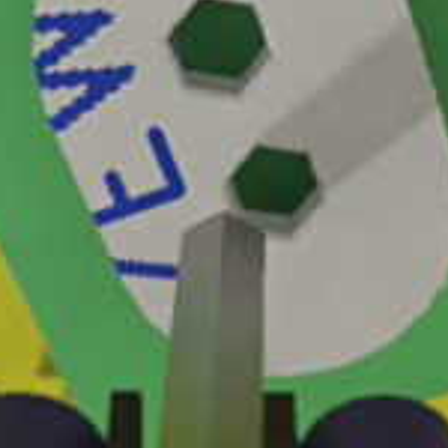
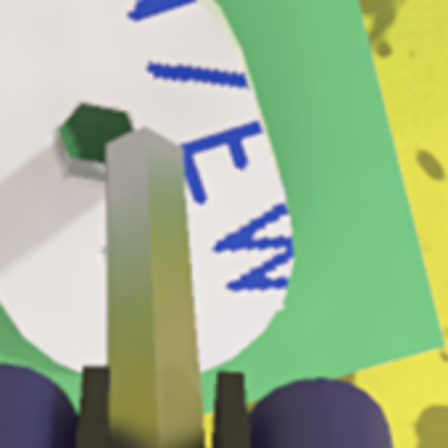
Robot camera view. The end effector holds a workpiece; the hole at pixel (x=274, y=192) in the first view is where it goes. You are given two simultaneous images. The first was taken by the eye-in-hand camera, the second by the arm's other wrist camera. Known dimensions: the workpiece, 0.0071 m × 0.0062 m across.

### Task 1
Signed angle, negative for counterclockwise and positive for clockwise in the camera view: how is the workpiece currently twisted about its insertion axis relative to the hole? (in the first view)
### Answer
22°
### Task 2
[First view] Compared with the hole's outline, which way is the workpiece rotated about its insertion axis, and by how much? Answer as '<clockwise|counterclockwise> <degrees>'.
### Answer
clockwise 22
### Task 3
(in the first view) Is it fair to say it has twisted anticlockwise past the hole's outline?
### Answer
No
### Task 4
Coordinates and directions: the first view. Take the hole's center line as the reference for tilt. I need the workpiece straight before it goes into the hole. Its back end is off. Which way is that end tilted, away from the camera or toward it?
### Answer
Toward the camera.
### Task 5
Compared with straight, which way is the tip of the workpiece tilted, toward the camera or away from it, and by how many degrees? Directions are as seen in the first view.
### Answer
Away from the camera, 2°
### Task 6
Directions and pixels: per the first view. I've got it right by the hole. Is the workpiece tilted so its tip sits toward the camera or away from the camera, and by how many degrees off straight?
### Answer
Tip away from the camera, 2°
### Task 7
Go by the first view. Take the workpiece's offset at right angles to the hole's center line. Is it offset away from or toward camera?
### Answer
Away
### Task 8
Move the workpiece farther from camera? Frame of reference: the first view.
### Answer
No
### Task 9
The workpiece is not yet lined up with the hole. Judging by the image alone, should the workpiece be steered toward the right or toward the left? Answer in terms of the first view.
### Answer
Toward the right
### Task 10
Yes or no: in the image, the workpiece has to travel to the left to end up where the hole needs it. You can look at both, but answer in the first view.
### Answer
No
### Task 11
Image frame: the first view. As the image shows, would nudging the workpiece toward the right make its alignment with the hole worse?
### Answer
No
